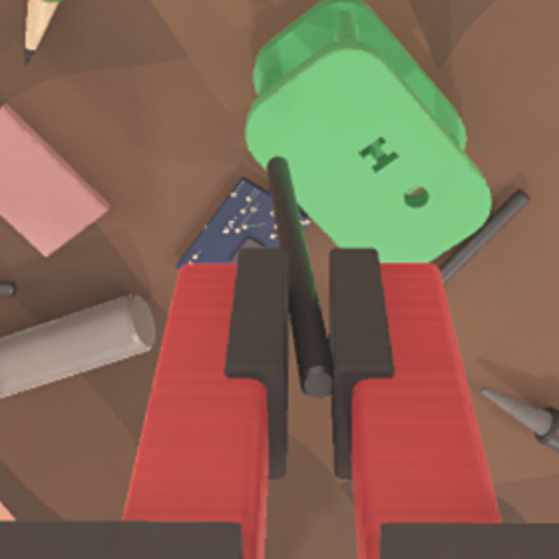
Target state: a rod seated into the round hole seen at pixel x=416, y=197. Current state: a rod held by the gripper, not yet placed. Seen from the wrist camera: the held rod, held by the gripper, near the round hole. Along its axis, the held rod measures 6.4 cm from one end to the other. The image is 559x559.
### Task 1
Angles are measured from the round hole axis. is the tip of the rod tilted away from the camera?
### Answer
yes

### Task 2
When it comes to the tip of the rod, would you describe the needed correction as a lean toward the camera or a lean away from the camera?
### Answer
Toward

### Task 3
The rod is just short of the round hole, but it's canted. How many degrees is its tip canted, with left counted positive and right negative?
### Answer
+6°

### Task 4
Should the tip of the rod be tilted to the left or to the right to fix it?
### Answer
The tip should be tilted to the right.

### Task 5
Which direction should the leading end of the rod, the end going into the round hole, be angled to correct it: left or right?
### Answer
right

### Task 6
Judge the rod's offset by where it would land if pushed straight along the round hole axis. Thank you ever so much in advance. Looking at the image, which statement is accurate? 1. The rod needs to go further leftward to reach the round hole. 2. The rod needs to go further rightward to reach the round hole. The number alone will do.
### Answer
2

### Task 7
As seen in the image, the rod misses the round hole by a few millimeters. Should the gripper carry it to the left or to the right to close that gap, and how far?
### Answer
To the right, 25 mm

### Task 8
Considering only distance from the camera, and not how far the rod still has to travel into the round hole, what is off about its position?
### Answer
It is too close to the camera

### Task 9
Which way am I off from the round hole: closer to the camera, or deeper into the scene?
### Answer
Closer to the camera.
